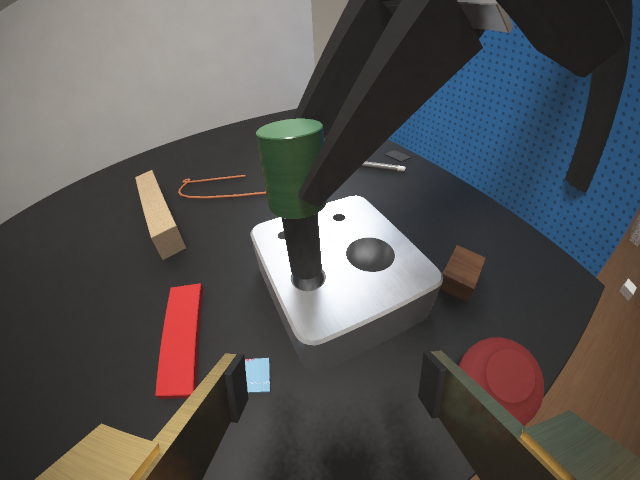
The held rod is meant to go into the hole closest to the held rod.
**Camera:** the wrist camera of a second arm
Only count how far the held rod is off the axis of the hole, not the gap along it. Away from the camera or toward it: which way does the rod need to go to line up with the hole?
toward

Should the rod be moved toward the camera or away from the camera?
toward the camera

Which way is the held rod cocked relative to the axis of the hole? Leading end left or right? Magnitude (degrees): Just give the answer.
1° right

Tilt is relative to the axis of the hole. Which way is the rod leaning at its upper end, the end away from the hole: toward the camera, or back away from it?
Back away from it

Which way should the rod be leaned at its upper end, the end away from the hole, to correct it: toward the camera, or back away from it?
Toward the camera

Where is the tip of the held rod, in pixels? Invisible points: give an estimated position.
(306,270)

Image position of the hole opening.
(308,277)

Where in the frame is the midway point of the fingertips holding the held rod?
(293,187)

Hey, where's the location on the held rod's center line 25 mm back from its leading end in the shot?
(302,239)

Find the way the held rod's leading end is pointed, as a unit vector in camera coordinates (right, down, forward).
[0.06, 0.77, 0.63]

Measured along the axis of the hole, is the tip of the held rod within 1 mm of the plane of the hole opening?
No

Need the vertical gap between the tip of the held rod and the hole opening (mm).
4.5

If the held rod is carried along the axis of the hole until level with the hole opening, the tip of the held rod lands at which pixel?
(307,275)
